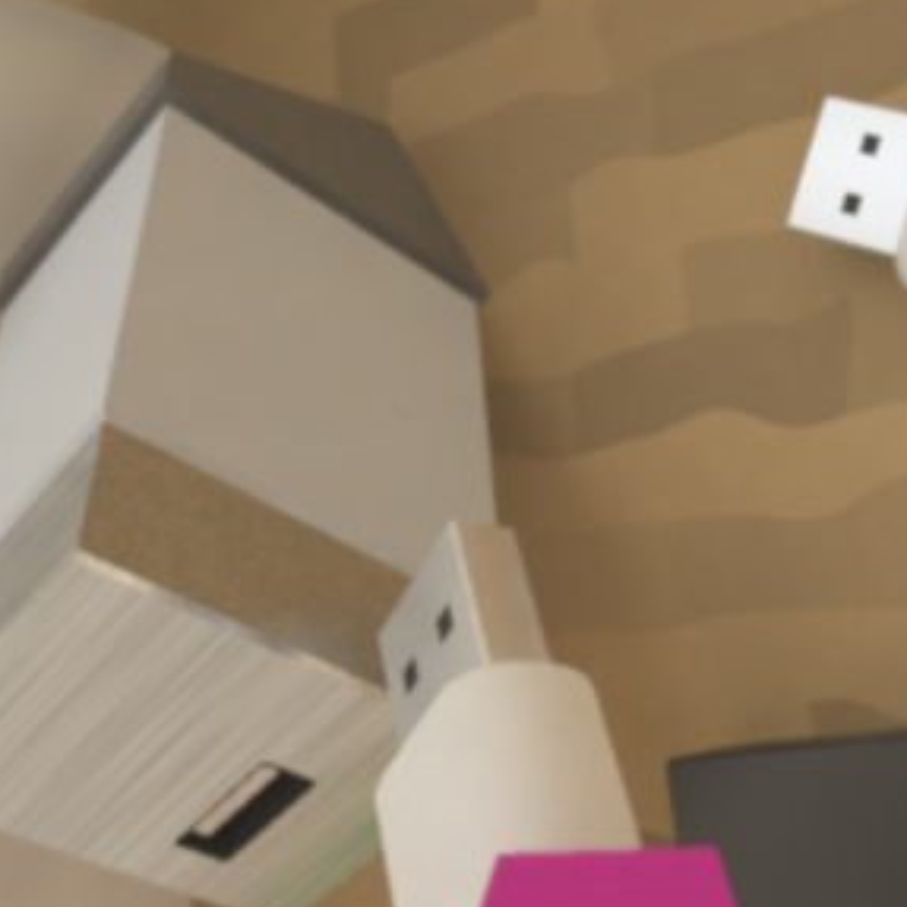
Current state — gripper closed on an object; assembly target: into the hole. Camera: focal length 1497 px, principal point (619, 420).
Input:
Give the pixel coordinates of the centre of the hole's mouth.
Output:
(244, 813)

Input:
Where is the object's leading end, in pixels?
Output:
(443, 581)

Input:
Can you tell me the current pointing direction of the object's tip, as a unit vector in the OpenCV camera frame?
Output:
[-0.26, -0.71, 0.66]

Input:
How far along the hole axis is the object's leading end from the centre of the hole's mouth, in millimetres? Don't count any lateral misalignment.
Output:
4 mm

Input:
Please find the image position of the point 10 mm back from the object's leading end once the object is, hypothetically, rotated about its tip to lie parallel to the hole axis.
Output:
(449, 702)

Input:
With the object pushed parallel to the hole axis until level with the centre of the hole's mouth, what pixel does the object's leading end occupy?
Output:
(441, 540)

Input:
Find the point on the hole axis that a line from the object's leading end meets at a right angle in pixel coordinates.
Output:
(241, 855)

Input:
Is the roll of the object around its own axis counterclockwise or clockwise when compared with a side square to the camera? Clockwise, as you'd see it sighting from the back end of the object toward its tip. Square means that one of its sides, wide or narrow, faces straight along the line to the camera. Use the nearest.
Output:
Clockwise

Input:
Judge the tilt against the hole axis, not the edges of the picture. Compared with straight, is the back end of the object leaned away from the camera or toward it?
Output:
Away from the camera

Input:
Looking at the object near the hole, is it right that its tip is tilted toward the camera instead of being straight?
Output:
Yes

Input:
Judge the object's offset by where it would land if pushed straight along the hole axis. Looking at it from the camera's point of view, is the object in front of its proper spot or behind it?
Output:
front

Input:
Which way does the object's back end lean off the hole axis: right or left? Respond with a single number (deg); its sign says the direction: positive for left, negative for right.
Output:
-9

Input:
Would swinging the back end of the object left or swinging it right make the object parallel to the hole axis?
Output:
Left

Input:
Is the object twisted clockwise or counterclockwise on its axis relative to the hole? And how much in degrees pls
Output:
15° counterclockwise

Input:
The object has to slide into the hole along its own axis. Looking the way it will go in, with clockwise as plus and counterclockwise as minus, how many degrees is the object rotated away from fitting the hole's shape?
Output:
-15°
